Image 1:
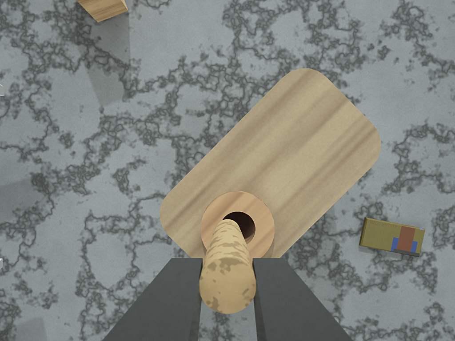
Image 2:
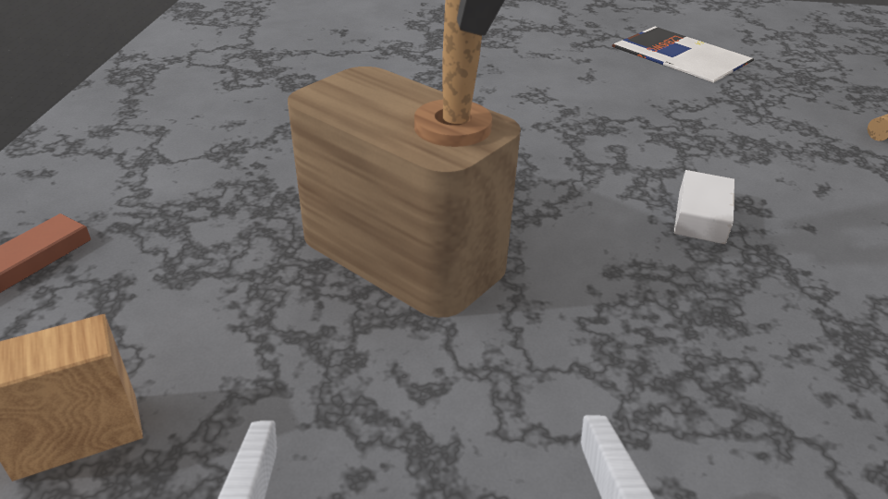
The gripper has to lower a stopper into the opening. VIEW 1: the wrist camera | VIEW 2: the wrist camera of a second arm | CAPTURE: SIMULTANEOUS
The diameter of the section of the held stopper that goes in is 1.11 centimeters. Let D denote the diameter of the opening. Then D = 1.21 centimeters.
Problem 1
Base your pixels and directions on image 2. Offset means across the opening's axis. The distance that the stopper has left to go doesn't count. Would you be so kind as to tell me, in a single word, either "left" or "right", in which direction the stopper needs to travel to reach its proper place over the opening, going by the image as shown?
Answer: left
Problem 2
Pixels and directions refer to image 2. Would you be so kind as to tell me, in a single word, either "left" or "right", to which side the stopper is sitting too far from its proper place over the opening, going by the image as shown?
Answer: right
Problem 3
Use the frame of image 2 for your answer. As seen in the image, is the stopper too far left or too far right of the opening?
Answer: Too far right
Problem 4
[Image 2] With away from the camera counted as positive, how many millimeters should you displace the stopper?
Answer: 3.3 mm
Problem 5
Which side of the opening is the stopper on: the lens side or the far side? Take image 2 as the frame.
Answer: the lens side
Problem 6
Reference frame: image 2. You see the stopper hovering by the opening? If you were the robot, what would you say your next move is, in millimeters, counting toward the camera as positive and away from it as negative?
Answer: -3.3 mm
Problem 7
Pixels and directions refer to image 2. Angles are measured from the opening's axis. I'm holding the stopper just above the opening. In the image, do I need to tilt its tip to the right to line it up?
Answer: Yes
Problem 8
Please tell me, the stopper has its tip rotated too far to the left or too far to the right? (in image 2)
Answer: Too far to the left.
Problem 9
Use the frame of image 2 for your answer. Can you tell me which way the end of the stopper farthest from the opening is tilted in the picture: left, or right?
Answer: Right
